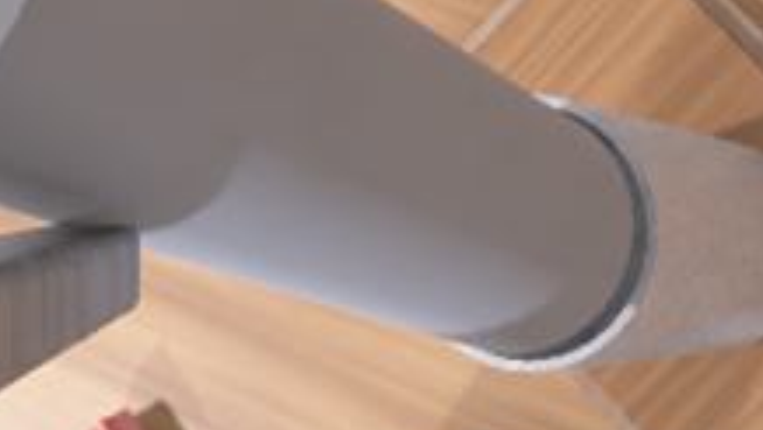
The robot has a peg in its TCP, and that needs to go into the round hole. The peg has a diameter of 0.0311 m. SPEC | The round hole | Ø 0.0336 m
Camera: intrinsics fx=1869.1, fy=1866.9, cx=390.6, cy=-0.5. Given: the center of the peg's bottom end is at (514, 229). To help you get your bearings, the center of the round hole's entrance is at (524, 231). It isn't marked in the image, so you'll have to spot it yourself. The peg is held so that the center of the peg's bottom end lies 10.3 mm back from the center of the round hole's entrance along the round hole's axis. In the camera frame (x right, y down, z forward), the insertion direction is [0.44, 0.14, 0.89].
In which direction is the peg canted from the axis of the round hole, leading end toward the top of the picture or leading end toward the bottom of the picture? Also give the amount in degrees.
down, 8 deg
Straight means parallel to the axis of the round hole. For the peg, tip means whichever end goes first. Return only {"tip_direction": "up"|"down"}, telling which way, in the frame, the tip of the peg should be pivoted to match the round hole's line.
{"tip_direction": "up"}
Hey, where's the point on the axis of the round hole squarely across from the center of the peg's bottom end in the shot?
(494, 229)
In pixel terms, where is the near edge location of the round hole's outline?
(647, 240)
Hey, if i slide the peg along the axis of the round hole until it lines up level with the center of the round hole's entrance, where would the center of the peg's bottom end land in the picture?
(544, 231)
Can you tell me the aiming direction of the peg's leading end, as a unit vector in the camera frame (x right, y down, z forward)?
[0.43, 0.28, 0.86]
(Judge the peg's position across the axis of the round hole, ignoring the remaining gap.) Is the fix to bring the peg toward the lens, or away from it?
Away from the lens, 2.7 mm.
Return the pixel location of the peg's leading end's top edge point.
(528, 108)
